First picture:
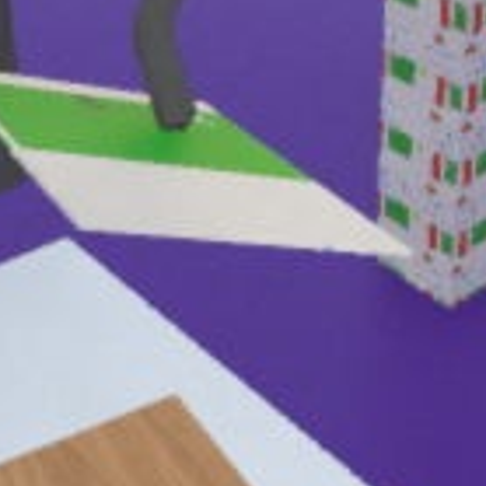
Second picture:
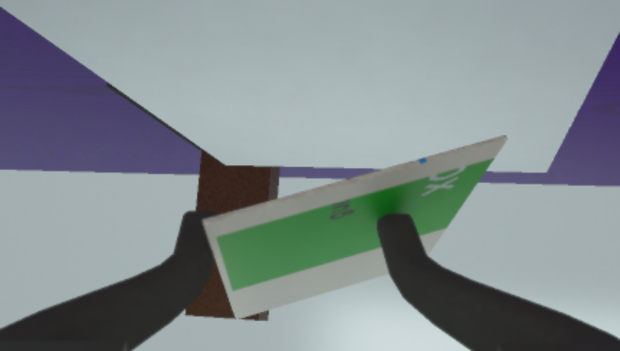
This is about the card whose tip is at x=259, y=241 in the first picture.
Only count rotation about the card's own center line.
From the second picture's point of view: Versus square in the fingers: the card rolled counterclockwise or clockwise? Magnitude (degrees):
16.9° counterclockwise
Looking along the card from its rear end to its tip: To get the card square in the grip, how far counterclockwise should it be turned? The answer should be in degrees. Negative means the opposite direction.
-16.9
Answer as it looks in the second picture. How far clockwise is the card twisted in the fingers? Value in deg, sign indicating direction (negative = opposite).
-16.9
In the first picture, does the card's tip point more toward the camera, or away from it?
toward
